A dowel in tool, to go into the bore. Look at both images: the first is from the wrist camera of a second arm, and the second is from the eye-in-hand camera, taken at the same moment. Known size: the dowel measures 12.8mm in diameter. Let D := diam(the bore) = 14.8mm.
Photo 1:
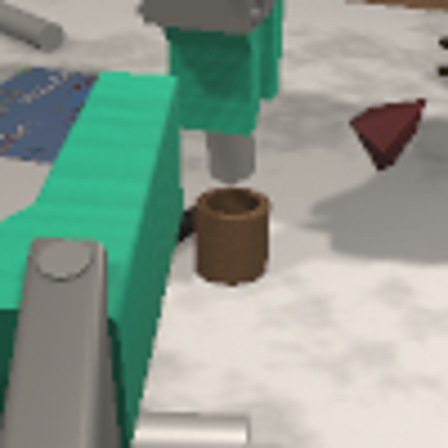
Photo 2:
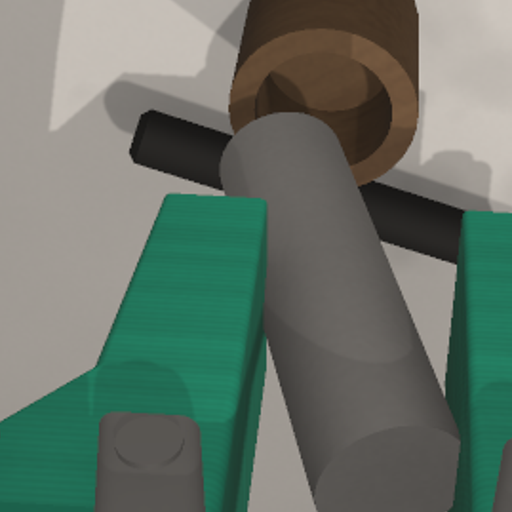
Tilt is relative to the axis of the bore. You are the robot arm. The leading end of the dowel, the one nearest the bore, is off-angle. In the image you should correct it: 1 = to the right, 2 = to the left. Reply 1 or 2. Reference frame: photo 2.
1

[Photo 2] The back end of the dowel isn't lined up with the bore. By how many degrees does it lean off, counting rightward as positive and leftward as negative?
+16°

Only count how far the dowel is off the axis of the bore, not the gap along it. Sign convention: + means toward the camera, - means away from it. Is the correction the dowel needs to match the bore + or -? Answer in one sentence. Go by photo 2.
The correction is +.

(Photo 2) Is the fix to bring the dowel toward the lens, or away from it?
Toward the lens, 1.6 mm.

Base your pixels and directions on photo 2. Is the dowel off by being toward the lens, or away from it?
Away from the lens, 1.6 mm.

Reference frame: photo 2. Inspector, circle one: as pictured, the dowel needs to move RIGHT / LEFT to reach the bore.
Right

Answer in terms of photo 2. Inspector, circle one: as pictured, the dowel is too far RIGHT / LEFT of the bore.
Left
